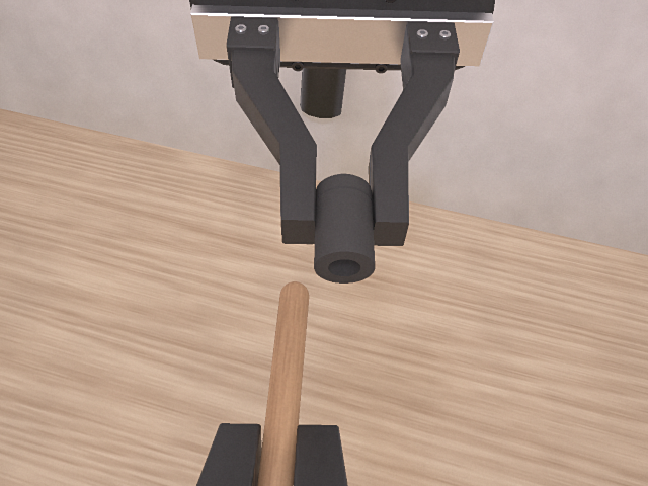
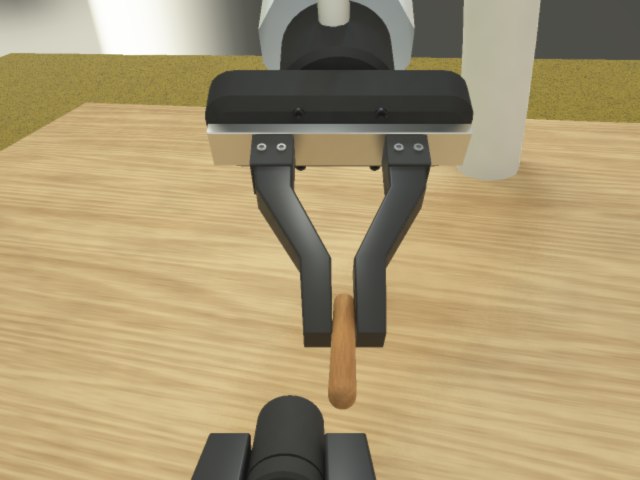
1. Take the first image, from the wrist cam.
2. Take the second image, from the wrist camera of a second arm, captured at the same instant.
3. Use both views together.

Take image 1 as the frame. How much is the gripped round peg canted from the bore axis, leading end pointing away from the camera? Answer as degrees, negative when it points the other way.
0
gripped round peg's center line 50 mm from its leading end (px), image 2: (343, 320)
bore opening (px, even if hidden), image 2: (290, 424)
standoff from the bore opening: 6.4 mm
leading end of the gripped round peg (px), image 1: (295, 283)
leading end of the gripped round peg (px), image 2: (342, 402)
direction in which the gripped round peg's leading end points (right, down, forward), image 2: [-0.05, 0.29, -0.95]
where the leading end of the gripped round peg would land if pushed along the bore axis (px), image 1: (296, 263)
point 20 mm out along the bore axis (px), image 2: (294, 381)
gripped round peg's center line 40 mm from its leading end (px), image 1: (280, 436)
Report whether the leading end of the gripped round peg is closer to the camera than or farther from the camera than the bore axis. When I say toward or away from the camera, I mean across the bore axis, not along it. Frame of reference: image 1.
closer
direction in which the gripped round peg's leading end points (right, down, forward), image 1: [0.06, -0.83, 0.56]
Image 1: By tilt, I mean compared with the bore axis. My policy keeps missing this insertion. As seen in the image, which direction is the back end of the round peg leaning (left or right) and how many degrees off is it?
Left, 3 degrees
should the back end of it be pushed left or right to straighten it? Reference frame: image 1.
right
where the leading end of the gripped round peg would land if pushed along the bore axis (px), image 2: (343, 417)
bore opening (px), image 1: (344, 268)
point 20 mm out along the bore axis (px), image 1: (345, 334)
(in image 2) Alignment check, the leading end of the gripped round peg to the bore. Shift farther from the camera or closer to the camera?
farther
